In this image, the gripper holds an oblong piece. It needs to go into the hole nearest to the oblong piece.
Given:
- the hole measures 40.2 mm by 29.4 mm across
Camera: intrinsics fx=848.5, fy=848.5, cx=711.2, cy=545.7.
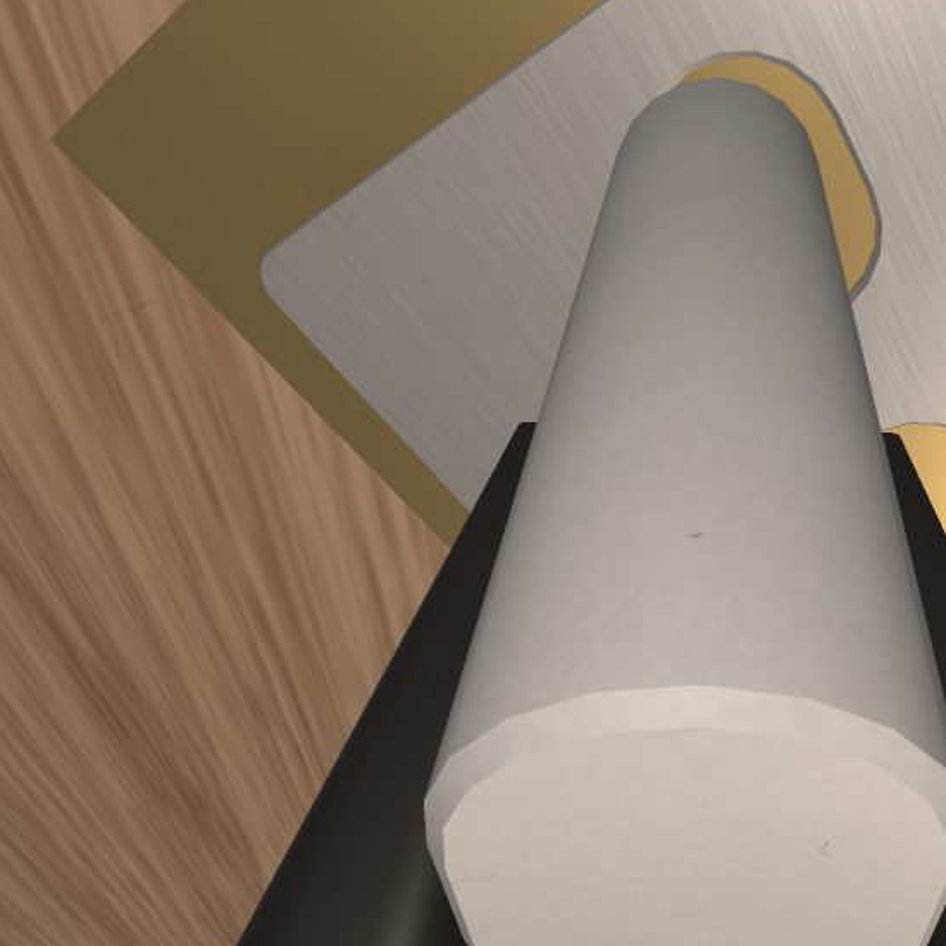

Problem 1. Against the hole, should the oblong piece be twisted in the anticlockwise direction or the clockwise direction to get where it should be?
anticlockwise

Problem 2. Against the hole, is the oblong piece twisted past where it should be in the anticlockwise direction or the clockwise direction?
clockwise

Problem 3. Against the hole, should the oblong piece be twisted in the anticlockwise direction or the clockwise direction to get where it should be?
anticlockwise

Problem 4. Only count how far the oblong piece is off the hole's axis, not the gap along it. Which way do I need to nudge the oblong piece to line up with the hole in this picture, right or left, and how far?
Right, 5.1 mm

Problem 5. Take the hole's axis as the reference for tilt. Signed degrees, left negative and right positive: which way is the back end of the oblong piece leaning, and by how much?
+7°

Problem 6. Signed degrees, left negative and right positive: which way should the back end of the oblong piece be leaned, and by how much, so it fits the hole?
-7°

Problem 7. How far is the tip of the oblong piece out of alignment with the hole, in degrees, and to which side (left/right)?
7 degrees, left
